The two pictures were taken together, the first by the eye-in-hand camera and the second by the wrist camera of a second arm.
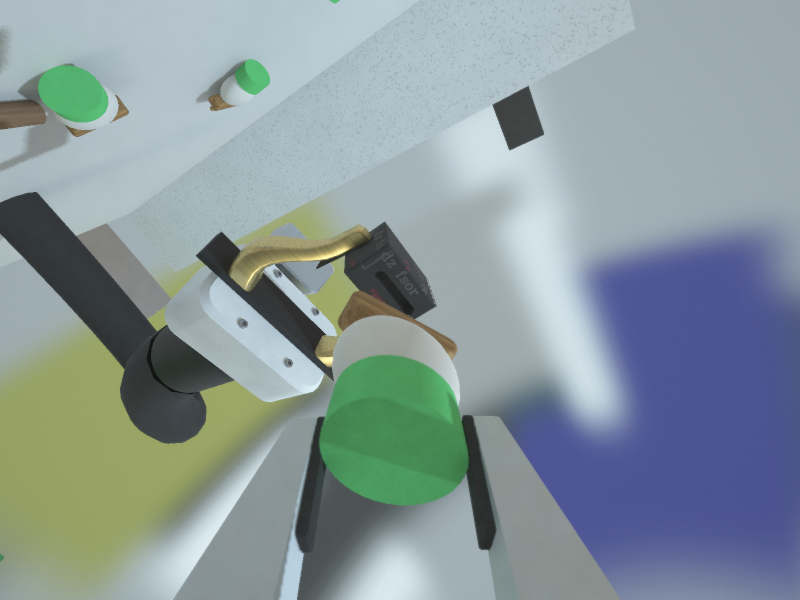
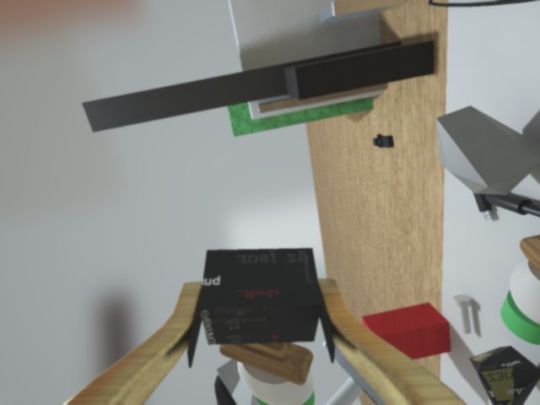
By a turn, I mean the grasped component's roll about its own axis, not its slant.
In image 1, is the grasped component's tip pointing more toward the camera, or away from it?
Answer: Away

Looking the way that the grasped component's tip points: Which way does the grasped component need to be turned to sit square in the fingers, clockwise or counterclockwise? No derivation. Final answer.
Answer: Counterclockwise
